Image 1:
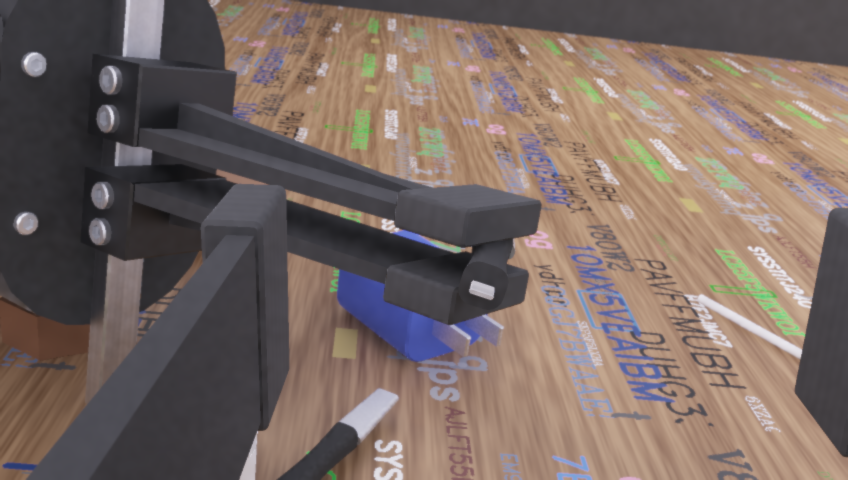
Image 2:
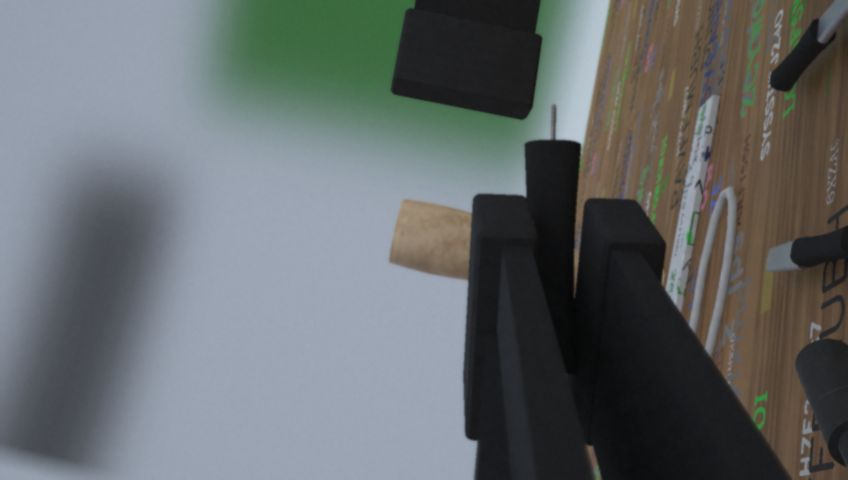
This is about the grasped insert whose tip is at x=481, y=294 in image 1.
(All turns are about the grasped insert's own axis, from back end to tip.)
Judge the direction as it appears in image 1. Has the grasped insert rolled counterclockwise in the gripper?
no
